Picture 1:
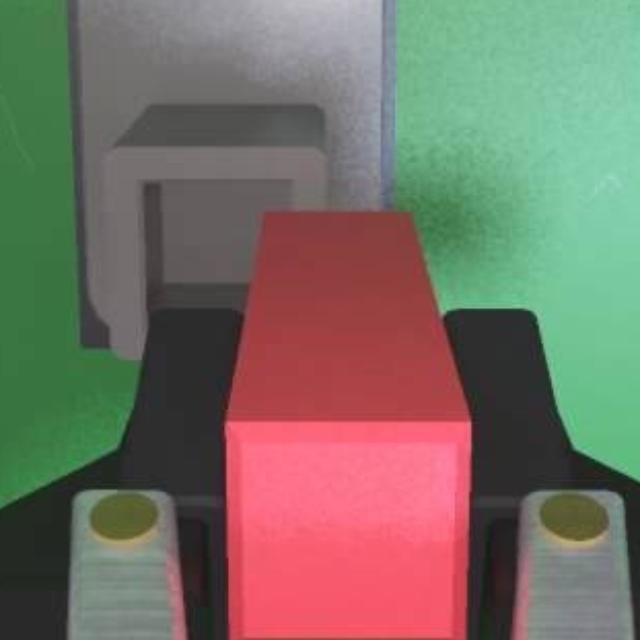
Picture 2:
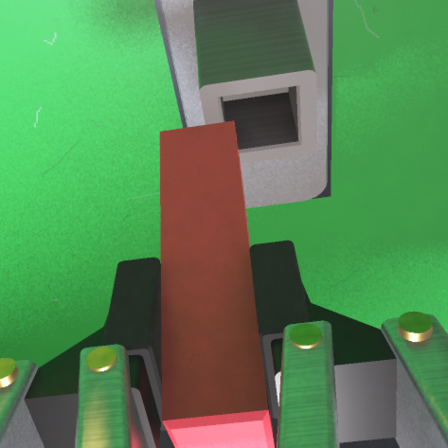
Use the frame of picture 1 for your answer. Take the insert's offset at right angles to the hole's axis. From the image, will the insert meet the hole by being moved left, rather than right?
Yes
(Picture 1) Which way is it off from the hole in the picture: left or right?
Right
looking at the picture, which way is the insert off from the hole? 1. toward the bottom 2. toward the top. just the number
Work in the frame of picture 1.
1
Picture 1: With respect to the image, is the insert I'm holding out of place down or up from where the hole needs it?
down
